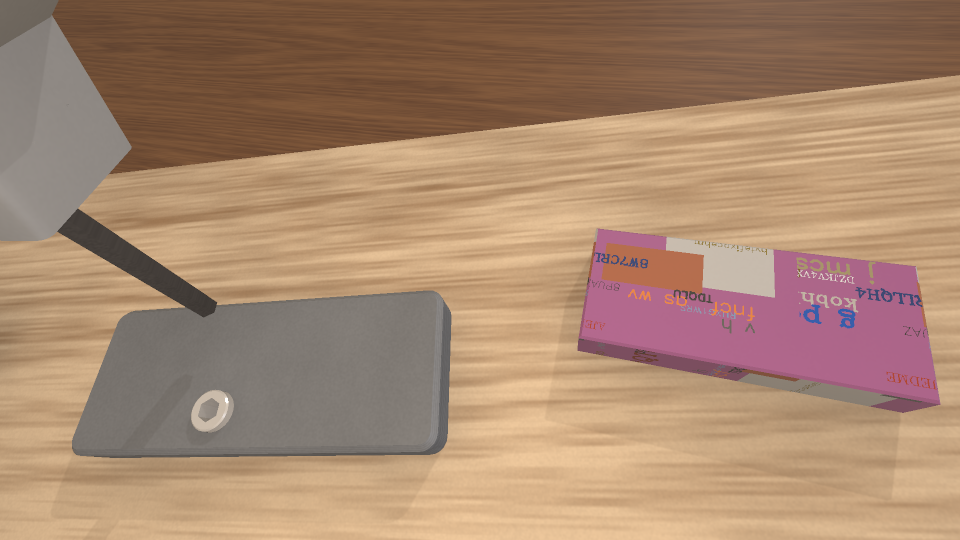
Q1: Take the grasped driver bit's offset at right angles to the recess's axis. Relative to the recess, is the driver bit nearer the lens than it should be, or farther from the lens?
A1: Farther
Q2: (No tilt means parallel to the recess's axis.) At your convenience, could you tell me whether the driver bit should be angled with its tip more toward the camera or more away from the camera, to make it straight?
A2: Toward
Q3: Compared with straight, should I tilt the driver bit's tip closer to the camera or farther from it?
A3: Closer to the camera.
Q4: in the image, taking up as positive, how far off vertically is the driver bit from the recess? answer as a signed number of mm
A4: +23.1 mm
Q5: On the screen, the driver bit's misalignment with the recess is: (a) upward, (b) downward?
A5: (a) upward
